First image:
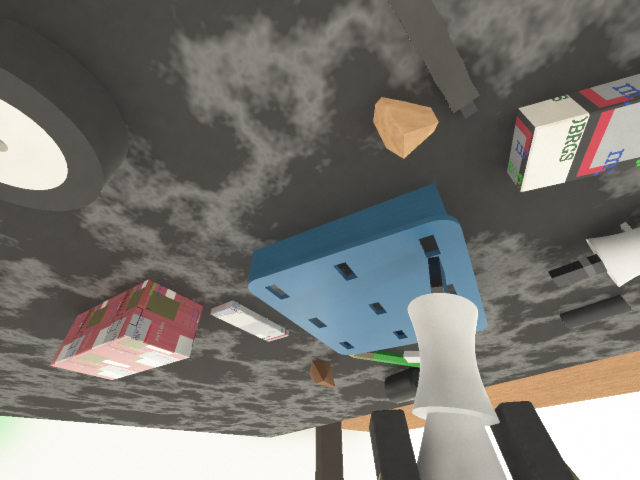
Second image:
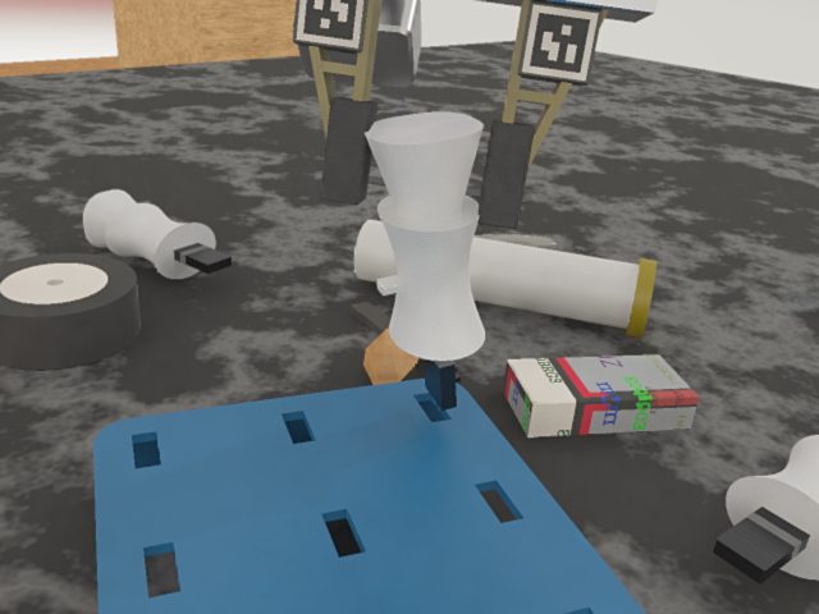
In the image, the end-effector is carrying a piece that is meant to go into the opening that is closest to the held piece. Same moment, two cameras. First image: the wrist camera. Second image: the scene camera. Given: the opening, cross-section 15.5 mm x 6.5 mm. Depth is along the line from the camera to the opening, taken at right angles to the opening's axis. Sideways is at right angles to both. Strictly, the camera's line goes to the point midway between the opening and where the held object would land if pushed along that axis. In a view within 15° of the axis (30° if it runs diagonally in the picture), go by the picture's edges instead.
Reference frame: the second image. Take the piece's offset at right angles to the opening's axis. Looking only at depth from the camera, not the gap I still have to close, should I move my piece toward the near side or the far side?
Toward the far side.

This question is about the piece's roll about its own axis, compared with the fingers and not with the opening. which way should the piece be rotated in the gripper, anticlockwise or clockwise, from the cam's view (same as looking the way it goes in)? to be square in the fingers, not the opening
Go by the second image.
clockwise

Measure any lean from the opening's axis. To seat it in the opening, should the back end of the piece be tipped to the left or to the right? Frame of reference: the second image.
right

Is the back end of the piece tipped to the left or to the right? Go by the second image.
left

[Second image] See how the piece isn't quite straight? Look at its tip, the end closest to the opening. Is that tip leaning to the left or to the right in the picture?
Right

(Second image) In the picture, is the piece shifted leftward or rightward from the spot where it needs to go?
It's shifted rightward.

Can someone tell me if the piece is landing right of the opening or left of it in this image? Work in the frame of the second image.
It's landing right of it.

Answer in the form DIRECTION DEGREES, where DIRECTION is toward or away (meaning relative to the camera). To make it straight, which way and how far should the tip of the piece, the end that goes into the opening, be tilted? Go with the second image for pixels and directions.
toward 3

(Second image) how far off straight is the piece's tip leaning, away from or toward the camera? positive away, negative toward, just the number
+3°

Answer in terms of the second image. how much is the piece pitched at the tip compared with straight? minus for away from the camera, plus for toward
-3°
